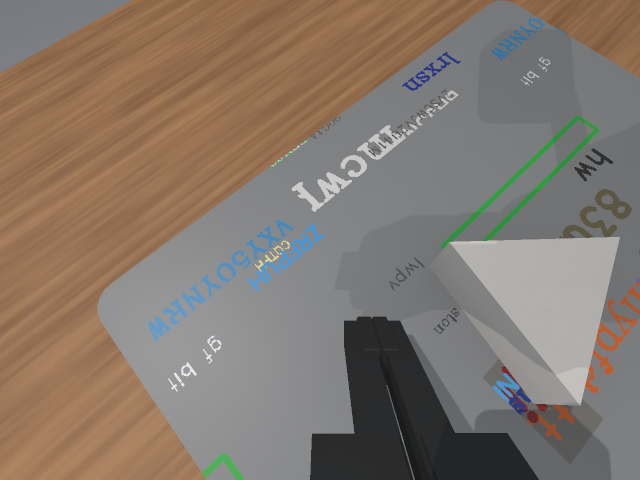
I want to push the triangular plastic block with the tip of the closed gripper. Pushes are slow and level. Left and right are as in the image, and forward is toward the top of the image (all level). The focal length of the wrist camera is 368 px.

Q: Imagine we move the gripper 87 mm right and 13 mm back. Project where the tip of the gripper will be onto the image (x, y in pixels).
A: (598, 364)

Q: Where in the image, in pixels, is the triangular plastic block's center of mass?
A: (527, 298)

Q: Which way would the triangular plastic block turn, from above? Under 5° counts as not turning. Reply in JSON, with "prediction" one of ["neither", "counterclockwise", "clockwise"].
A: {"prediction": "counterclockwise"}

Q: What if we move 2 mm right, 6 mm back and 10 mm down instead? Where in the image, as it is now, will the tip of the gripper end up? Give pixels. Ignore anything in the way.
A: (373, 348)

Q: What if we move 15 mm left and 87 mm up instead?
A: (347, 257)
